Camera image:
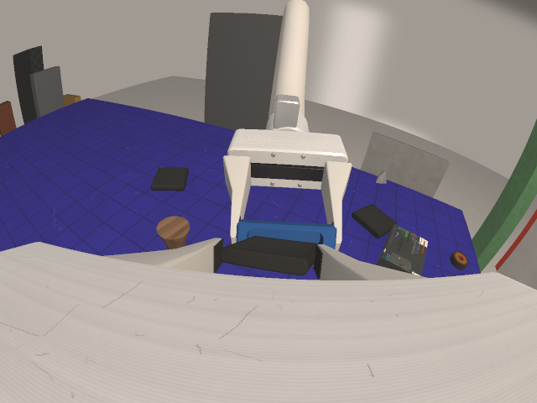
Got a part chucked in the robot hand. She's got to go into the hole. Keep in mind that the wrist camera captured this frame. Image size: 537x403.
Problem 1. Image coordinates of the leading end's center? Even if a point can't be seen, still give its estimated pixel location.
(284, 245)

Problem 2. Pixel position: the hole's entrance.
(285, 239)

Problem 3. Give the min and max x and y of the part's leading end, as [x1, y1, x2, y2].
[252, 237, 319, 254]

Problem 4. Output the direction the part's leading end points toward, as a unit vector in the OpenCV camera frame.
[0.34, -0.02, 0.94]

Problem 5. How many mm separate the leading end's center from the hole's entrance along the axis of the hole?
Hard to tell from nearly end-on: roughly 0 to 16 mm. A look from the side would settle it.

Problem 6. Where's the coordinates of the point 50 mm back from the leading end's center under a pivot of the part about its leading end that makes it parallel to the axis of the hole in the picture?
(286, 265)

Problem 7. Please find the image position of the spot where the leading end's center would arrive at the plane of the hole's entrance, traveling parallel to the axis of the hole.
(284, 243)

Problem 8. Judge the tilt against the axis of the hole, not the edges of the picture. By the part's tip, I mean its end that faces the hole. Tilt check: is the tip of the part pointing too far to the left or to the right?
right

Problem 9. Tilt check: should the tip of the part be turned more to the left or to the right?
left

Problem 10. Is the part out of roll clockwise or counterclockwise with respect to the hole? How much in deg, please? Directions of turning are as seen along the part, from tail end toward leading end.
0.0°

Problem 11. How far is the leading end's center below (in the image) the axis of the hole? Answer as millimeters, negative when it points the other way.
3

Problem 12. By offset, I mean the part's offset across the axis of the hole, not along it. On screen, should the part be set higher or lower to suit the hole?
higher

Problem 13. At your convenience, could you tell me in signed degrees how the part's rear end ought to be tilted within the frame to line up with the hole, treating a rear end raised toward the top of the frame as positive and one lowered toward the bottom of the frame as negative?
-2.5°

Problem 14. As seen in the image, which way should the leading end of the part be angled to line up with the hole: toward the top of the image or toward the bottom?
top

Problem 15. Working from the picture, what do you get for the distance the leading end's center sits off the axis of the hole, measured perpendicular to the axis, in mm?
3 mm
